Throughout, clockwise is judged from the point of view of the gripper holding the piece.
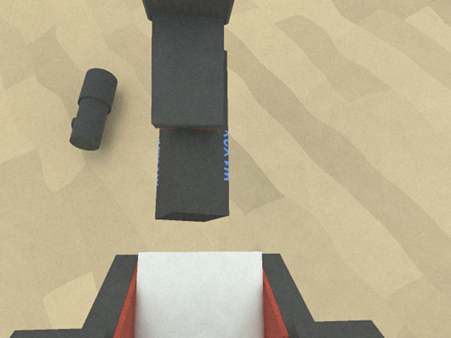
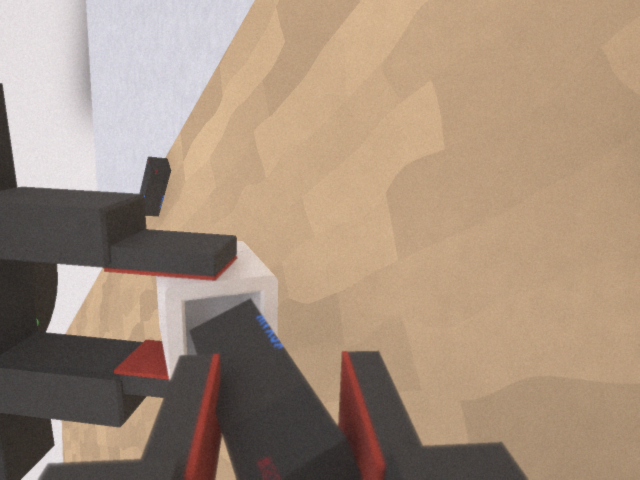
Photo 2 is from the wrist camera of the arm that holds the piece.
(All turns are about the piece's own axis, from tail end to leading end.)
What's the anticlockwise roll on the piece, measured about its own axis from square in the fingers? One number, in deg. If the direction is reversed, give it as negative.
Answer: 23
